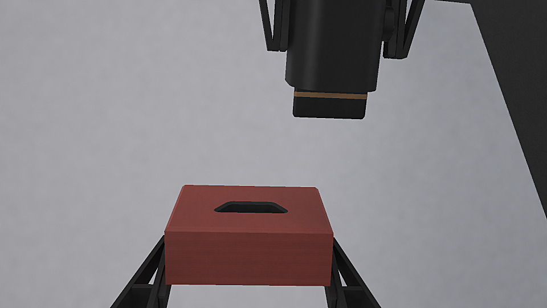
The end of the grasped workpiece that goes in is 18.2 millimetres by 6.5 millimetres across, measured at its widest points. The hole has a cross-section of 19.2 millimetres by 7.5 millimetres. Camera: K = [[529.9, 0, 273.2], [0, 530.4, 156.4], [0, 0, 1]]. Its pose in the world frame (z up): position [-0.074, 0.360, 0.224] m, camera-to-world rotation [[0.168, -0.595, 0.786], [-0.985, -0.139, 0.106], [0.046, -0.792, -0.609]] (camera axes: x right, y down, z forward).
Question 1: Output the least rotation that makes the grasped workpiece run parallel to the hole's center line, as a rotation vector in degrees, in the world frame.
[-2, 2, 1]
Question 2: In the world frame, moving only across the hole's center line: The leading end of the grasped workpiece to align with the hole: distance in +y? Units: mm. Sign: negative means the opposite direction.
20
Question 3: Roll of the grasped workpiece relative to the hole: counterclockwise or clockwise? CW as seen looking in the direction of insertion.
Counterclockwise
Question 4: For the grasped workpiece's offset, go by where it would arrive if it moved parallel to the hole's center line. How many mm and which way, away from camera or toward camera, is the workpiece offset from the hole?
9 mm toward the camera.
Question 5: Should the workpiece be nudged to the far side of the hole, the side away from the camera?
Yes
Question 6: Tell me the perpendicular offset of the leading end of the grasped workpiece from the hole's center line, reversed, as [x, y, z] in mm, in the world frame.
[5.6, 19.7, -3.8]
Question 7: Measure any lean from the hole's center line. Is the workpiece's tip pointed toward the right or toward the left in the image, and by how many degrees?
Toward the left, 2°
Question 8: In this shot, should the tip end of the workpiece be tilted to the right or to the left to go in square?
It should be tilted to the right.
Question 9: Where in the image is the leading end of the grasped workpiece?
(326, 115)
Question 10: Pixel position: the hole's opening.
(251, 206)
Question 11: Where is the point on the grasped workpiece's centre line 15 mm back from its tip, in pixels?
(332, 54)
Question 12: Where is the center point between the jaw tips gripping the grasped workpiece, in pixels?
(336, 54)
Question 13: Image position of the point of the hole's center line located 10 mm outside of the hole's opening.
(251, 173)
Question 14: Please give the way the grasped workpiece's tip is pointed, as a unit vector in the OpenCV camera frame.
[-0.06, 0.95, 0.30]
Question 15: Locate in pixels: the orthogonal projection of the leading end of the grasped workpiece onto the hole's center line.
(253, 106)
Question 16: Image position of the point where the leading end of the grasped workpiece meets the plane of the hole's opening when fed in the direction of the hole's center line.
(320, 221)
